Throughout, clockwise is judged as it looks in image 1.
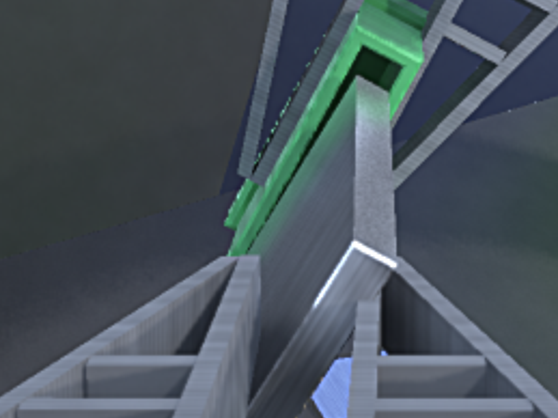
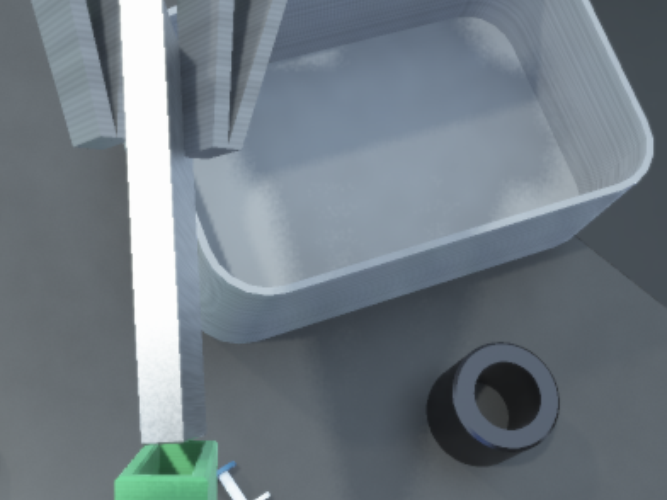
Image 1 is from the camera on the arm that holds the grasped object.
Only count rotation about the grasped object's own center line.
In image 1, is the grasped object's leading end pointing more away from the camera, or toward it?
away

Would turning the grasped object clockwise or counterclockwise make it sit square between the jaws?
counterclockwise

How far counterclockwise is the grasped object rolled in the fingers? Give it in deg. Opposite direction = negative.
-31
